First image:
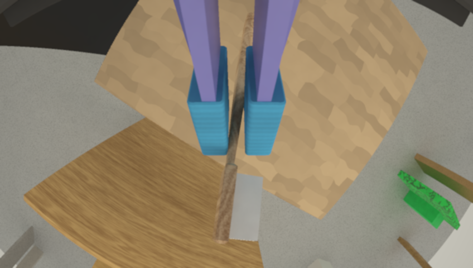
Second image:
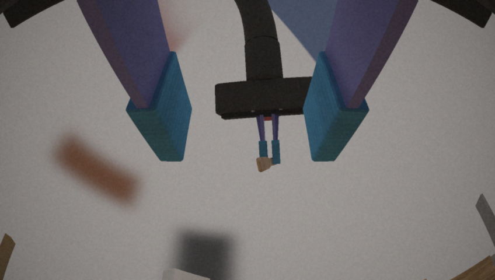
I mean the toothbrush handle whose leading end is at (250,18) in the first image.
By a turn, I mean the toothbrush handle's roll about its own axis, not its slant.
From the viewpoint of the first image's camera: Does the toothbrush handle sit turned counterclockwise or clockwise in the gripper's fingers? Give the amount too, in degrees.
clockwise, 11°
